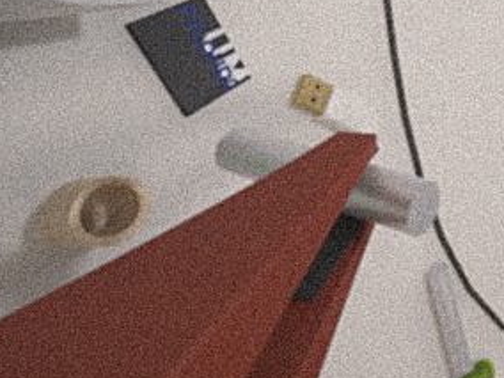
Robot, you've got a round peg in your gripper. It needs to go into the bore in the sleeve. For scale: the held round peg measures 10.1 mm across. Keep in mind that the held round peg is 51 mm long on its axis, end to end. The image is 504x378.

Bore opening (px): [112, 210]
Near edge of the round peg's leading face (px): [215, 150]
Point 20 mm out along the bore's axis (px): [159, 208]
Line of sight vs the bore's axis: 24°
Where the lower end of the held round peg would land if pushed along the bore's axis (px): [141, 159]
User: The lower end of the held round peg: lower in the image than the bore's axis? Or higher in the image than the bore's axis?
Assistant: Higher
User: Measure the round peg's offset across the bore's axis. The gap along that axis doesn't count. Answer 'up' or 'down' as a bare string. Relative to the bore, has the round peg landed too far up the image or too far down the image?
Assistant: up
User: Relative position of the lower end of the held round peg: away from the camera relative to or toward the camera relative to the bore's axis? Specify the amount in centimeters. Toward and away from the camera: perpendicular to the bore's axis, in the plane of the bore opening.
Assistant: 0.5 cm away
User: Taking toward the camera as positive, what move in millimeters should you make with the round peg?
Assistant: 5 mm
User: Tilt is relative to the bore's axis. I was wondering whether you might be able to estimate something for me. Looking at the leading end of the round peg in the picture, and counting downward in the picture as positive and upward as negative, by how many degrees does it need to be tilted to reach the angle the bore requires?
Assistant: +16°
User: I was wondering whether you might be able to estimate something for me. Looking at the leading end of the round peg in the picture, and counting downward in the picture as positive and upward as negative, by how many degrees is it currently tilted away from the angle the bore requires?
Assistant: -16°
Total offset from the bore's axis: 1.3 cm
